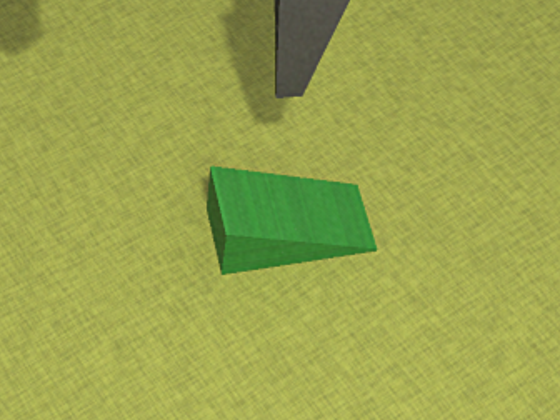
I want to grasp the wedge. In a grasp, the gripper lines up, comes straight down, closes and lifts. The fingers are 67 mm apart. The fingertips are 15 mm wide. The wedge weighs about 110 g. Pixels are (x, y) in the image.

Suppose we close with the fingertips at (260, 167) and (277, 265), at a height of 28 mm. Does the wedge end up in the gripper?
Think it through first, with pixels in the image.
Way in: clear.
The fingers overlap it by 11 mm from their tips.
Width at the pads: 47 mm
Once gripped, the pads press on it head-on.
Weight: about 110 g
Center of mass: (270, 219), 3 mm horizontally from the middle of where it's gripped
The pads can hold that.
Answer: Yes
